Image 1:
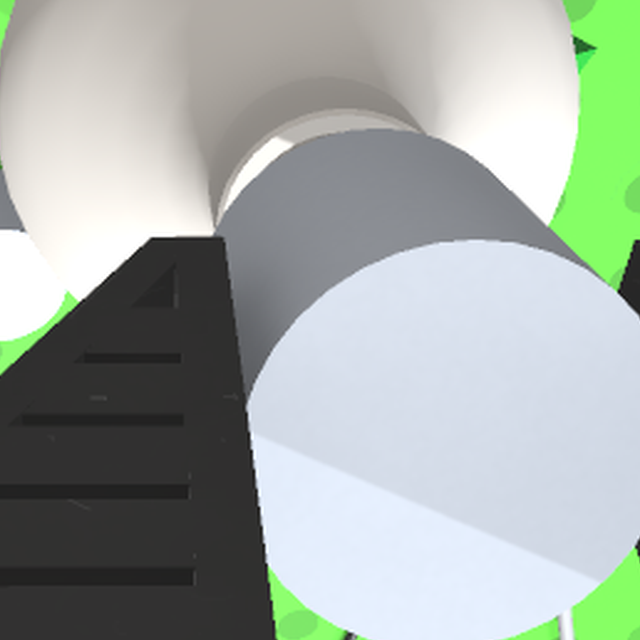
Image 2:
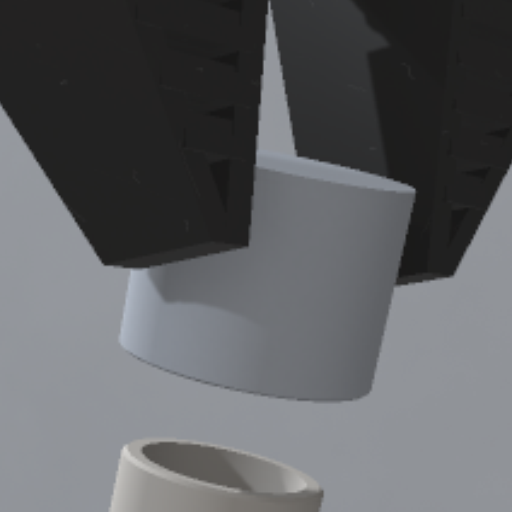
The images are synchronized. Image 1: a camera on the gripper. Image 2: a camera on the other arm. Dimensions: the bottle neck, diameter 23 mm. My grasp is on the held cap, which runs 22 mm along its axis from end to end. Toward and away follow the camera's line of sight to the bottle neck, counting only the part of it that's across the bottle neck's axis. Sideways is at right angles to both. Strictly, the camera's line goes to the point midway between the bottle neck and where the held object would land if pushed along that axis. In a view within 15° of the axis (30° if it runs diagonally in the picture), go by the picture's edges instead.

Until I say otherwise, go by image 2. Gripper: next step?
Swing the held cap's tail end 3° farther from the camera, pivoting on its leading end. Then slide it straight on.
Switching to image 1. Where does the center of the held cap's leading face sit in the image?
(368, 291)
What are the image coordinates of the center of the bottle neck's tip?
(342, 230)
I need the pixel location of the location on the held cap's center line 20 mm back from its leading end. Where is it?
(449, 433)
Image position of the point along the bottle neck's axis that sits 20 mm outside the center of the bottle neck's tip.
(392, 343)
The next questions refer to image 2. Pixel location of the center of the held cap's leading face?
(245, 365)
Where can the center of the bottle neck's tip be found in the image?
(224, 466)
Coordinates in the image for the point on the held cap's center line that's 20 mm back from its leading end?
(281, 180)
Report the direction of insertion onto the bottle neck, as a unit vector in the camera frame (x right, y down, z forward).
[-0.22, 0.93, 0.28]
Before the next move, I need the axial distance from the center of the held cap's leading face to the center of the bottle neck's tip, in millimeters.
12 mm
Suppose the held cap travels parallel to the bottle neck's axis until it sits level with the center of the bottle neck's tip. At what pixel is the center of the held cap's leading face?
(223, 466)
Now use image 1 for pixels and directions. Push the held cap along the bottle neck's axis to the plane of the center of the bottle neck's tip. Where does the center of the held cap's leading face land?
(342, 232)
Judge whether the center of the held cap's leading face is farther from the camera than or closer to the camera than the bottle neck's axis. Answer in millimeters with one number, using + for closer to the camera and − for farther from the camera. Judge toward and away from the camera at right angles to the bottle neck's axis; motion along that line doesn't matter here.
0
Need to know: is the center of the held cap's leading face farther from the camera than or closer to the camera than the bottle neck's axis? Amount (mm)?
0 mm
